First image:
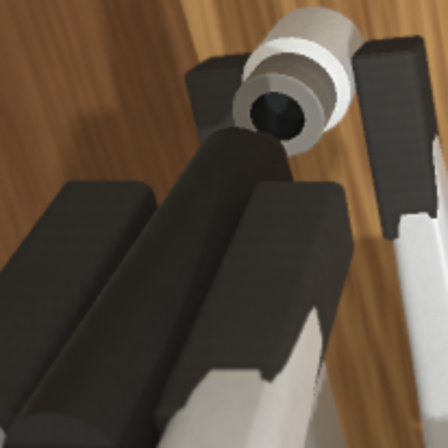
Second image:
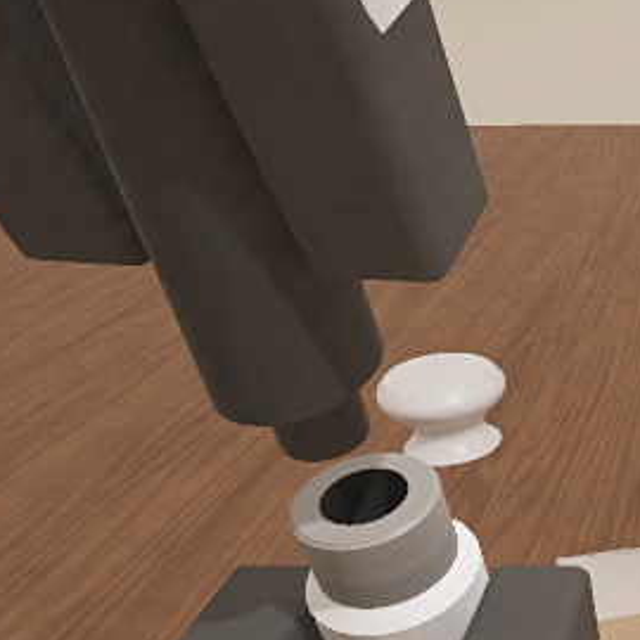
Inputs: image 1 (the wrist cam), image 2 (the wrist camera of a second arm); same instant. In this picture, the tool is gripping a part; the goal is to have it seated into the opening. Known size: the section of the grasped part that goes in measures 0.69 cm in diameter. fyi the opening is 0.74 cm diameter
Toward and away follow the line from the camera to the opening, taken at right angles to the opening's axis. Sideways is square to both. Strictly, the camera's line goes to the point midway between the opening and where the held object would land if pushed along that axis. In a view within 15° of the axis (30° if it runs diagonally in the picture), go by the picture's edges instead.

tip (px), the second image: (326, 435)
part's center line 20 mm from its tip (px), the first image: (206, 244)
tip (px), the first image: (260, 154)
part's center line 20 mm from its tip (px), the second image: (235, 201)
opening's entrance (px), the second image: (364, 495)
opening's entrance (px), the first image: (277, 116)
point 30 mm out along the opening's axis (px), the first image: (194, 245)
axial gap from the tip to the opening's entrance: 7.8 mm
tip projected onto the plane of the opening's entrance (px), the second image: (356, 507)
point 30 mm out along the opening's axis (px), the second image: (229, 161)
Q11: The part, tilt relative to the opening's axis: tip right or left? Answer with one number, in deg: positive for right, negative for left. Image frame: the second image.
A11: -1
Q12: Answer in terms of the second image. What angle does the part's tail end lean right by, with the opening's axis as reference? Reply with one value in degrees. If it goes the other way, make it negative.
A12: 1
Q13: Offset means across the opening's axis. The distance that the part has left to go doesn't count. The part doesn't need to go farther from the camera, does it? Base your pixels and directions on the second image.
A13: Yes, it does.
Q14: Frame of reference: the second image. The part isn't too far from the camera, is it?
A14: No, it isn't.
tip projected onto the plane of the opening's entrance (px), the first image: (278, 126)
